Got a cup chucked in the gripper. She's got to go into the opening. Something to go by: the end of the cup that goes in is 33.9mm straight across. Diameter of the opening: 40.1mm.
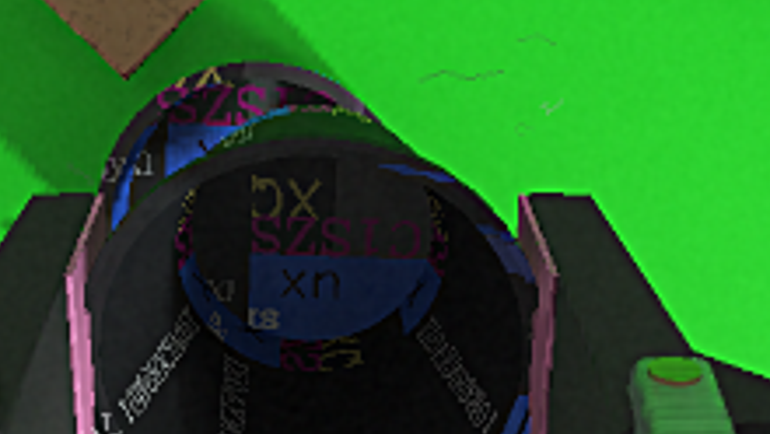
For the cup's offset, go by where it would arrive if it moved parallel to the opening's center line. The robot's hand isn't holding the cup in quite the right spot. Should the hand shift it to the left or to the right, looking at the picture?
It should shift it to the left.
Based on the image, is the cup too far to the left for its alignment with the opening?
No
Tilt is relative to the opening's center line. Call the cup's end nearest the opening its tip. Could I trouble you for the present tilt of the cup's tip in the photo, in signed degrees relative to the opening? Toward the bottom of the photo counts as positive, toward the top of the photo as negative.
-14°
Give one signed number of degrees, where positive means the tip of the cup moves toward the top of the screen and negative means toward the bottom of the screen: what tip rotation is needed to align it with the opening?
-14
